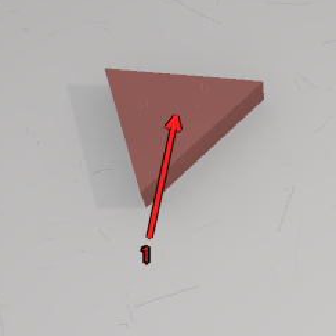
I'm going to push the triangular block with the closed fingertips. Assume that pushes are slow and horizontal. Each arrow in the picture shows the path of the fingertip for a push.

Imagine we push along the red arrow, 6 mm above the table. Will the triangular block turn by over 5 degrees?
Yes
